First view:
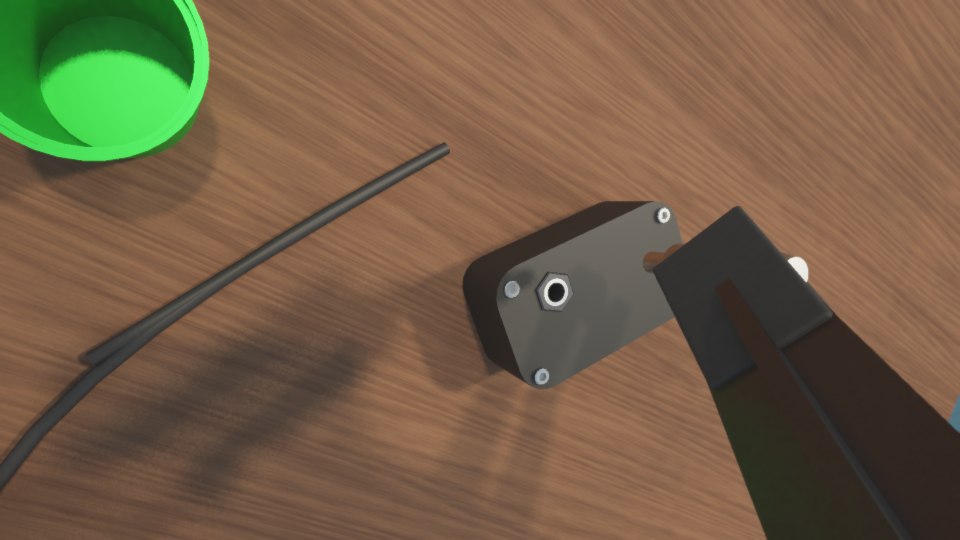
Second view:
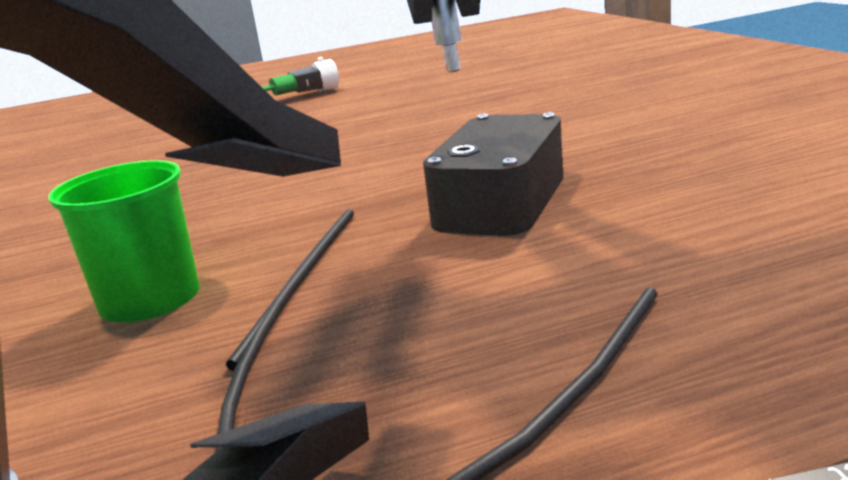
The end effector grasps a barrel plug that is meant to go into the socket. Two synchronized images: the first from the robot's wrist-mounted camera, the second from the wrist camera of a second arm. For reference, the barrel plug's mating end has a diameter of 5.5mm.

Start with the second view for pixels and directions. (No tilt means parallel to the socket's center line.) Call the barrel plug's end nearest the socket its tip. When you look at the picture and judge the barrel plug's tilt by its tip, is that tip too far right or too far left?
The tip is too far right.
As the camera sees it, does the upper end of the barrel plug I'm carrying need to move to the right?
Yes
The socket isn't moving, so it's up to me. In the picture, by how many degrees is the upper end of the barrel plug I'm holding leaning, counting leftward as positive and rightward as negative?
4°
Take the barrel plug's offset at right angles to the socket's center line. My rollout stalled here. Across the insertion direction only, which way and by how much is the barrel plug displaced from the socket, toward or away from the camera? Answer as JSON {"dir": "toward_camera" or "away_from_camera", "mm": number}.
{"dir": "away_from_camera", "mm": 15.8}
